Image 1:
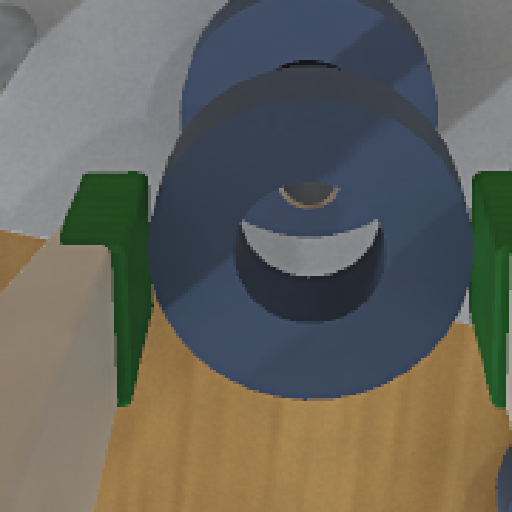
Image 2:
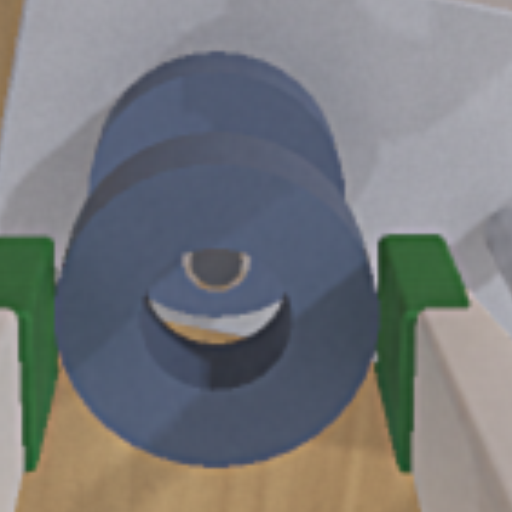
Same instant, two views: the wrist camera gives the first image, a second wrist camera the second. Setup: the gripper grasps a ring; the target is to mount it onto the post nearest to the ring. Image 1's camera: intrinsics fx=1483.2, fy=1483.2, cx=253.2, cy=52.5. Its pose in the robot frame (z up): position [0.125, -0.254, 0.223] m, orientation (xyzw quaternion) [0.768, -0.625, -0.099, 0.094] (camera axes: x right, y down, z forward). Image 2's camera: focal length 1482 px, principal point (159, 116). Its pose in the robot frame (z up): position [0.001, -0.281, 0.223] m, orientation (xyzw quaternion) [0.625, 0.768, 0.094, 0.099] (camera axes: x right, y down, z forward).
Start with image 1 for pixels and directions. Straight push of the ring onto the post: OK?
Yes. It's lined up and straight, so push it straight on.
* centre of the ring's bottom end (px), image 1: (310, 211)
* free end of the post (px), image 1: (308, 180)
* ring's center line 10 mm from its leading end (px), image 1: (310, 245)
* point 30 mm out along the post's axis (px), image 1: (309, 285)
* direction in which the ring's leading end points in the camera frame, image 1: [0.04, -0.27, 0.96]
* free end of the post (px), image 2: (216, 262)
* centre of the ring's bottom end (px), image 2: (215, 277)
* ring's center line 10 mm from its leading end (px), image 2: (215, 311)
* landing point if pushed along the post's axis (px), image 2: (215, 254)
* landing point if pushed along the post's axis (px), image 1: (309, 188)
